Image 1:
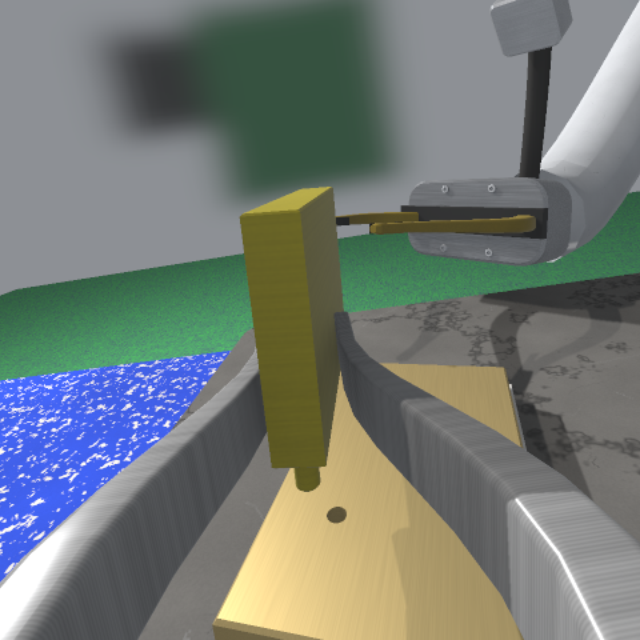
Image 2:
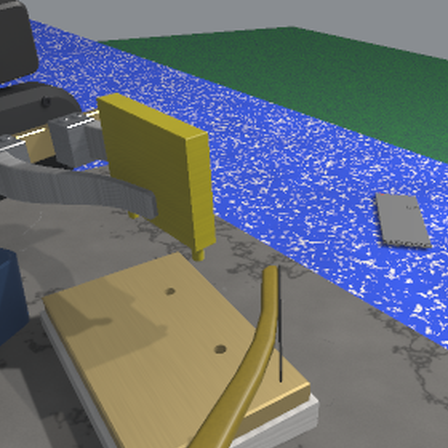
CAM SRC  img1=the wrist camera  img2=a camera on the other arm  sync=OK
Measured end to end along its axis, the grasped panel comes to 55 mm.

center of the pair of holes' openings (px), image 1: (356, 453)
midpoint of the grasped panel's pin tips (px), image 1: (322, 414)
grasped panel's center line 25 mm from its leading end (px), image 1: (312, 320)
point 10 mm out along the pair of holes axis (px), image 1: (353, 424)
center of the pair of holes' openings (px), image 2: (193, 318)
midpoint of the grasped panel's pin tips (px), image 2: (164, 236)
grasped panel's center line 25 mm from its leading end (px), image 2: (157, 184)
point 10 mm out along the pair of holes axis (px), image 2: (190, 299)
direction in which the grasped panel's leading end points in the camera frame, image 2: [0.00, 0.81, 0.58]
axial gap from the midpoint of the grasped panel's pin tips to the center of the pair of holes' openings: 29.1 mm
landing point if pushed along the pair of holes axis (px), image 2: (172, 291)
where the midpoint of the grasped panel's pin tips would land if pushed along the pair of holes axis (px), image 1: (333, 513)
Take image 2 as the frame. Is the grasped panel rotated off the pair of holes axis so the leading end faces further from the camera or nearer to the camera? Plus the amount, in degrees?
1° further
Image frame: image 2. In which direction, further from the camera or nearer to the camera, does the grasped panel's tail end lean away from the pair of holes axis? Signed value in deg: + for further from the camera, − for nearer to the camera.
-1
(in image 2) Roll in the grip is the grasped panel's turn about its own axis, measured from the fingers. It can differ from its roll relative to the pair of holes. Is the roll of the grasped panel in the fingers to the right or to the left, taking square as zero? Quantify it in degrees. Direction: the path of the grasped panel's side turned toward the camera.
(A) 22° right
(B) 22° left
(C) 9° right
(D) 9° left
D
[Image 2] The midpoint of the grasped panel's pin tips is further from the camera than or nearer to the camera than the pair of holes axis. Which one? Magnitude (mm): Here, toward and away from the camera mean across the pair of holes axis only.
22.3 mm further
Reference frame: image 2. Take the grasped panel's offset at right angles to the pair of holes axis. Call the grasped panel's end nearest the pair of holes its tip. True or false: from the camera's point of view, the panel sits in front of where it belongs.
False
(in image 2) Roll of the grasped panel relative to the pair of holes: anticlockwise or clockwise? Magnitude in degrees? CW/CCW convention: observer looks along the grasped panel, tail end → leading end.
10° anticlockwise
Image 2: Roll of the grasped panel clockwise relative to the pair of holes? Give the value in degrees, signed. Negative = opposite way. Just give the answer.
-10
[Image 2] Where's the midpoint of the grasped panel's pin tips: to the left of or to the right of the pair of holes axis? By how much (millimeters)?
7.5 mm left
